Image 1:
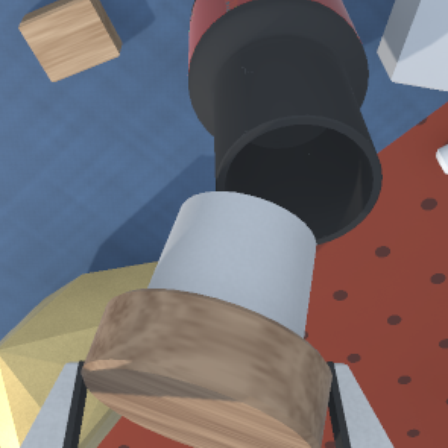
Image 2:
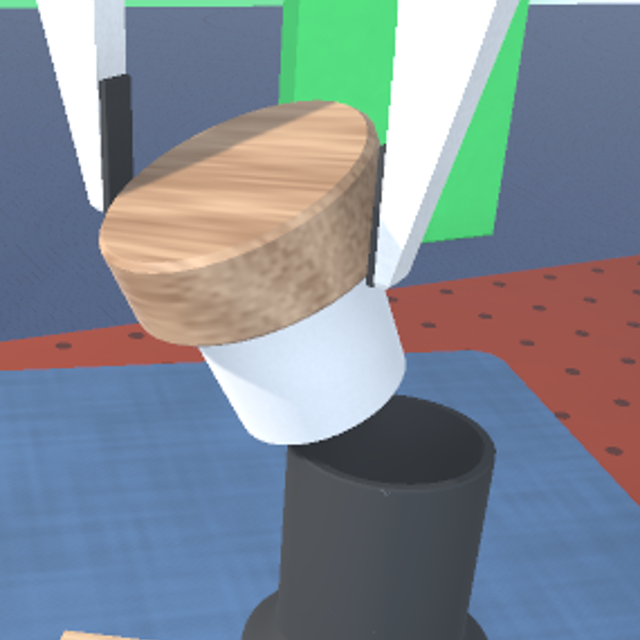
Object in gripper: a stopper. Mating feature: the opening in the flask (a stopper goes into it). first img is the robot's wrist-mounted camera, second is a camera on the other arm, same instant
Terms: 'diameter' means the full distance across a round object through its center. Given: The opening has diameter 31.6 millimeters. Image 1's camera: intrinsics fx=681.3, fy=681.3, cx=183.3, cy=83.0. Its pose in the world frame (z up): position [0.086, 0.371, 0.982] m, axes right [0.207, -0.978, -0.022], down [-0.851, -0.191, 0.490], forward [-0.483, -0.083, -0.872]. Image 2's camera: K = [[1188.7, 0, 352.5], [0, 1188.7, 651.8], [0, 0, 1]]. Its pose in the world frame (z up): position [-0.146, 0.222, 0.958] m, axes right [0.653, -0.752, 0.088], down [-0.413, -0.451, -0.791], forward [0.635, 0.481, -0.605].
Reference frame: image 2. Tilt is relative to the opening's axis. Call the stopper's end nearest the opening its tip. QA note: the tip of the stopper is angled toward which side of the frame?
Right

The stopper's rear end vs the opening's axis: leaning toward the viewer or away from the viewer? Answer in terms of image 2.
toward

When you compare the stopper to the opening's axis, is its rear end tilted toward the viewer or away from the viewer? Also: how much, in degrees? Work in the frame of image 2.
12° toward
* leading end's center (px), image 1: (246, 231)
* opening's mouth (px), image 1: (298, 186)
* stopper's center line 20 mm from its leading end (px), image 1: (221, 322)
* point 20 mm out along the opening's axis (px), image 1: (311, 252)
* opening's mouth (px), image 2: (392, 438)
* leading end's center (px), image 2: (322, 386)
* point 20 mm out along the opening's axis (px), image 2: (405, 325)
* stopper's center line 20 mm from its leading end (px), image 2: (277, 283)
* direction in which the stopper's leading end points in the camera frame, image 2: [0.33, 0.64, 0.70]
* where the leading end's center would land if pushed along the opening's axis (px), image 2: (318, 430)
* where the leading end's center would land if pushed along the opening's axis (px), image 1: (244, 206)

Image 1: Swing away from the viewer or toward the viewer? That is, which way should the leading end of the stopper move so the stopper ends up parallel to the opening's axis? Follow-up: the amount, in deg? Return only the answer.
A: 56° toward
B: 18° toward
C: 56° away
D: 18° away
D

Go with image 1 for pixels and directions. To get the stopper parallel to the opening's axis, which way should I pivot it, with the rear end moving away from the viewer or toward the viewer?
toward
